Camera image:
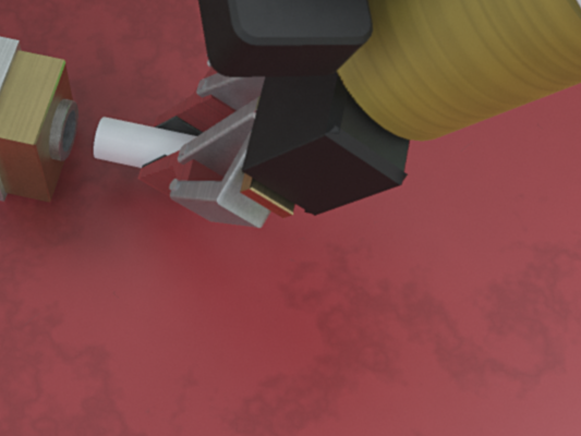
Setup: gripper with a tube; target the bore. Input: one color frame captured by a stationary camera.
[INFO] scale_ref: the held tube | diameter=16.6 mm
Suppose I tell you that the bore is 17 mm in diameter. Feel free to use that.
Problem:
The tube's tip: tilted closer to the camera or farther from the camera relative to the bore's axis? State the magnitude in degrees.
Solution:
0°

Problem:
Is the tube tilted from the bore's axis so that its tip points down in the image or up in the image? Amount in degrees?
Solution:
0°

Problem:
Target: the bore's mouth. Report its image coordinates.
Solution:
(69, 131)

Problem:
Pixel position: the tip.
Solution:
(99, 137)

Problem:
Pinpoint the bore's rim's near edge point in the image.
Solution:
(64, 130)

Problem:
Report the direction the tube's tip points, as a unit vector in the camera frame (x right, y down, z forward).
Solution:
[-0.97, -0.21, 0.11]

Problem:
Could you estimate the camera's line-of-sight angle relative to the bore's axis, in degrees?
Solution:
76°

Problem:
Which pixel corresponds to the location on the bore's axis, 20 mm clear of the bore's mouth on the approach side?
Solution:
(117, 141)

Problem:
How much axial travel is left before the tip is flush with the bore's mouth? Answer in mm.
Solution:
12.7 mm

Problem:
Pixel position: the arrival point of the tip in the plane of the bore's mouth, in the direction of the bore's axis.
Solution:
(69, 131)
